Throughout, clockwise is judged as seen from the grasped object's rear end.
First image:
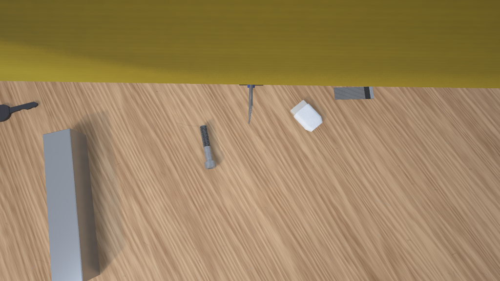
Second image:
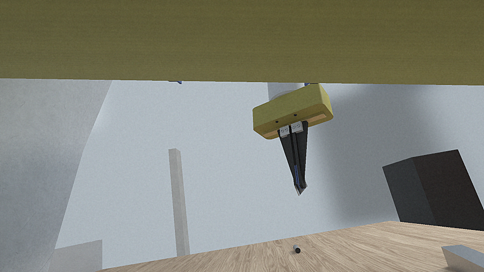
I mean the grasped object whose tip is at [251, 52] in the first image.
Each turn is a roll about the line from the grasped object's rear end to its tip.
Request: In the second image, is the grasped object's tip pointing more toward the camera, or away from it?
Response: Toward
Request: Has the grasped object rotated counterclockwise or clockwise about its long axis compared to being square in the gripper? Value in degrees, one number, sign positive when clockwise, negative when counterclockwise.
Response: 5
